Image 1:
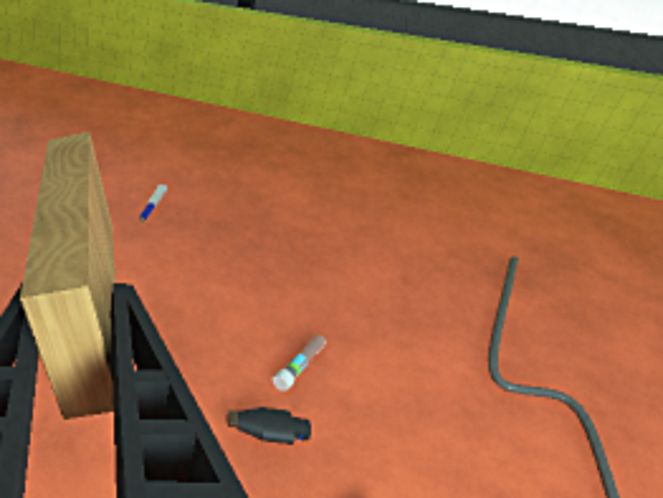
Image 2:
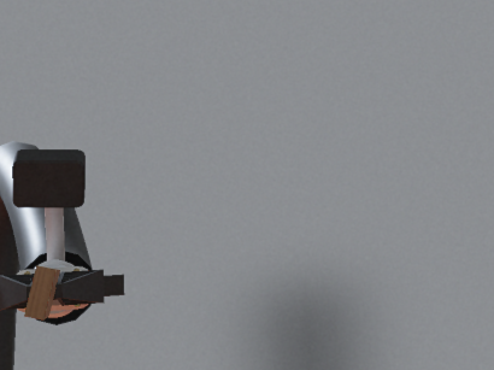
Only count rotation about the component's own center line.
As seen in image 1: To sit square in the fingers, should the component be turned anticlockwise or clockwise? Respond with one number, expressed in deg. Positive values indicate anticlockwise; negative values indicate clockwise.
-15
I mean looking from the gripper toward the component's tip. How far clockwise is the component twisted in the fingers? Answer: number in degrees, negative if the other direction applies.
-15
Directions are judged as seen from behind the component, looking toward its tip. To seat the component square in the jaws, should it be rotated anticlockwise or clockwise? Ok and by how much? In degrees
clockwise, 15°
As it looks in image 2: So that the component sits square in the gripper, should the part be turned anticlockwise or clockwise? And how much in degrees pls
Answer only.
anticlockwise, 15°
